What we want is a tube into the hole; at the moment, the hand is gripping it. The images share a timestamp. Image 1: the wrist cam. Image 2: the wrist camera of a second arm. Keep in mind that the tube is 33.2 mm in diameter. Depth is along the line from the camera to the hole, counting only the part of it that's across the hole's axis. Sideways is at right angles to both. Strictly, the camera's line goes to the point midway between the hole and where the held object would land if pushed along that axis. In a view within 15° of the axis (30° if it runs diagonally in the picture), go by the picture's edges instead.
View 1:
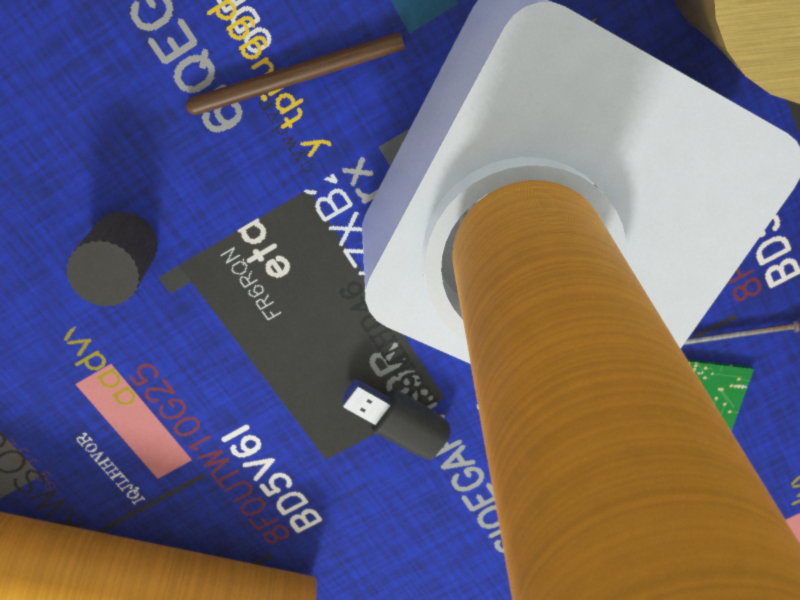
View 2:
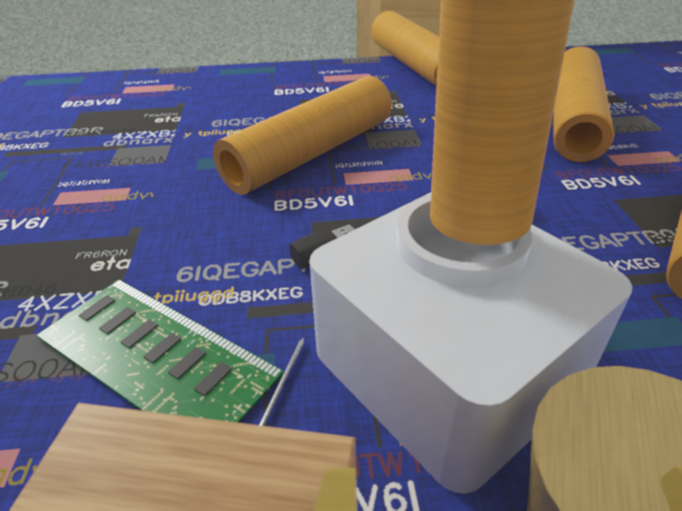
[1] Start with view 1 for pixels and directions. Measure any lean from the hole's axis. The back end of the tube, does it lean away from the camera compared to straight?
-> Yes
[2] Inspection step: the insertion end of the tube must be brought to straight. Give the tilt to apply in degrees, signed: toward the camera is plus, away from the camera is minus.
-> -2.0°
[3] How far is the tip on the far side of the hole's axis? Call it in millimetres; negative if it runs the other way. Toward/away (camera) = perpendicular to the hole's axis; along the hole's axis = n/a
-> -4.6
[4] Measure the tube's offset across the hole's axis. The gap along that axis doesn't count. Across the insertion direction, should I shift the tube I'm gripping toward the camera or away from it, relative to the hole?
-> I should shift it away from the camera.
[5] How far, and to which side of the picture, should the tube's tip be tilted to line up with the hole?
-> 3.7° to the left
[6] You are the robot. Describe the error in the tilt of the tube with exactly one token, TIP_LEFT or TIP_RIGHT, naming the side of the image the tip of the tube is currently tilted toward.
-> TIP_RIGHT
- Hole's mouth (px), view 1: [526, 265]
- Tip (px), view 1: [528, 253]
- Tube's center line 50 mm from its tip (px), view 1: [576, 378]
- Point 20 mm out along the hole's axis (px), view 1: [545, 301]
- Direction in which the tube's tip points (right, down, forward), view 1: [-0.02, -0.46, 0.89]
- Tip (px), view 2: [480, 216]
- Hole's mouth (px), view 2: [463, 227]
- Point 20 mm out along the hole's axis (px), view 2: [471, 176]
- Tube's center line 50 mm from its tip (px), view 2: [498, 64]
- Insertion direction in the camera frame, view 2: [0.02, 0.77, 0.63]
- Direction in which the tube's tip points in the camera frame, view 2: [0.06, 0.81, 0.58]
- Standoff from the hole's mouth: 5.2 mm
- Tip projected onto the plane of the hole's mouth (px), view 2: [477, 229]
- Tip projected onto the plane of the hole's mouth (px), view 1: [524, 244]
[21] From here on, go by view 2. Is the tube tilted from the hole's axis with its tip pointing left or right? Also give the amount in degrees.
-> Right, 3.2°
